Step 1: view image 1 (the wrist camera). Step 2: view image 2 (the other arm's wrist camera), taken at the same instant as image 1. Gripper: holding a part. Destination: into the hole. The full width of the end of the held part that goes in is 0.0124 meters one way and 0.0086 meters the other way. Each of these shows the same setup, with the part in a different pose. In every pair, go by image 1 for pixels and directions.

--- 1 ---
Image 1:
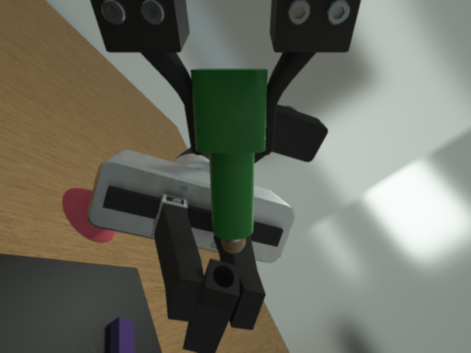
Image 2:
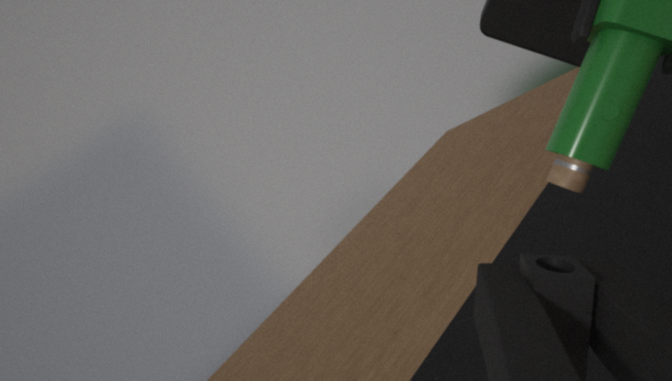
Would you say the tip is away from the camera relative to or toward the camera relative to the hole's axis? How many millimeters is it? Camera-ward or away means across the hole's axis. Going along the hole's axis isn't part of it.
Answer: toward, 5 mm

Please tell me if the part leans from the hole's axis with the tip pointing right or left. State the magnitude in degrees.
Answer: right, 18°

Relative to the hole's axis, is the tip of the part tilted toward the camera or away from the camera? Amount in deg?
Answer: away, 5°

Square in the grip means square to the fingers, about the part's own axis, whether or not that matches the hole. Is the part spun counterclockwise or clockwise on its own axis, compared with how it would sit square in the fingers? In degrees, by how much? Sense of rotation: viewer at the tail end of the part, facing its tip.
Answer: 0°

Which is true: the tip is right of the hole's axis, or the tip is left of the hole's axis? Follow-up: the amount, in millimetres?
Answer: left, 1 mm

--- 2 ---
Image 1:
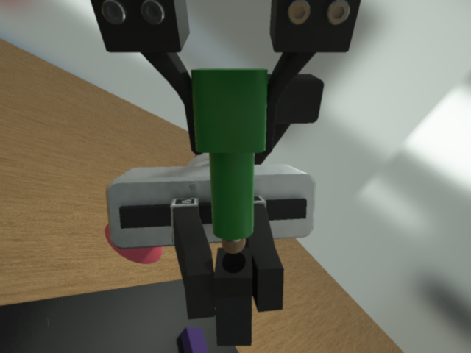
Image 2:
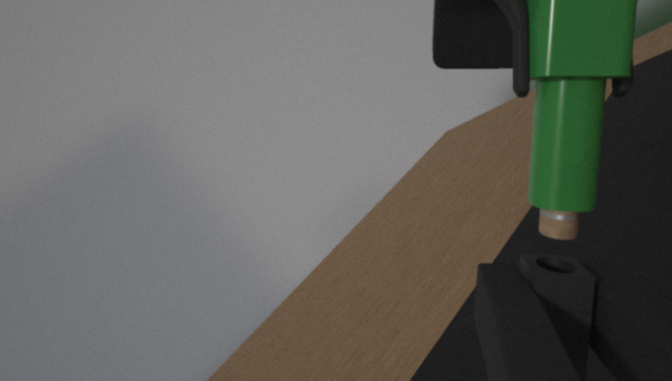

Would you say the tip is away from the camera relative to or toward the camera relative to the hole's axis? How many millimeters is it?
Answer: 0 mm

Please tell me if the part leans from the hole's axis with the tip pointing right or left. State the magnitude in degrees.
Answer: 0°

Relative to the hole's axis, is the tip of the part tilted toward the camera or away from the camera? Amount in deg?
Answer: 0°

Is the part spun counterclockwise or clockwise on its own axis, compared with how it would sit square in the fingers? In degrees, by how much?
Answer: 0°

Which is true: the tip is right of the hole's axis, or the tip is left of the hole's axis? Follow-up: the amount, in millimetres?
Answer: 0 mm

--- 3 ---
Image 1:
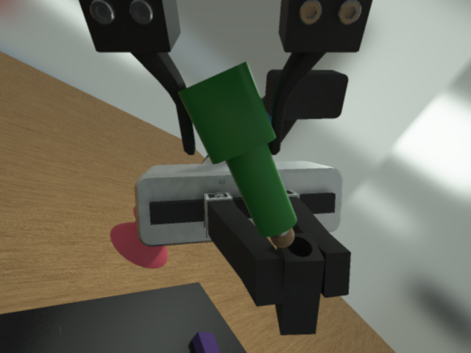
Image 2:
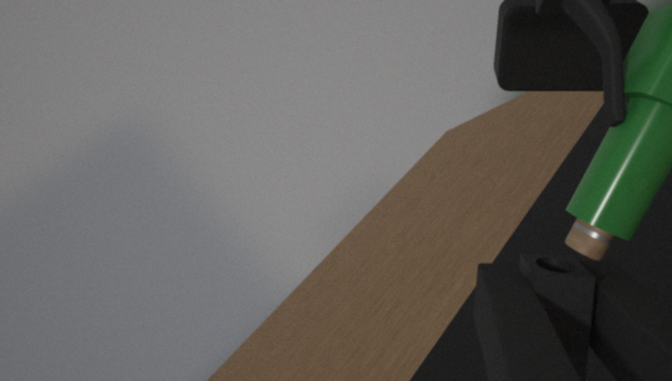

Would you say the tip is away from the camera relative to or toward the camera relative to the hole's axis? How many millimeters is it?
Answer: toward, 2 mm

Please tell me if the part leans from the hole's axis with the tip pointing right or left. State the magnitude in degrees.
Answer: right, 22°

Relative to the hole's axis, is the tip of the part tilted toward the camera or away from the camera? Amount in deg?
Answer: away, 6°

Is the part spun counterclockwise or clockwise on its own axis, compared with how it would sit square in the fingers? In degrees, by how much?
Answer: counterclockwise, 2°

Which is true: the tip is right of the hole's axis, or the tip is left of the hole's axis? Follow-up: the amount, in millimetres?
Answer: left, 6 mm
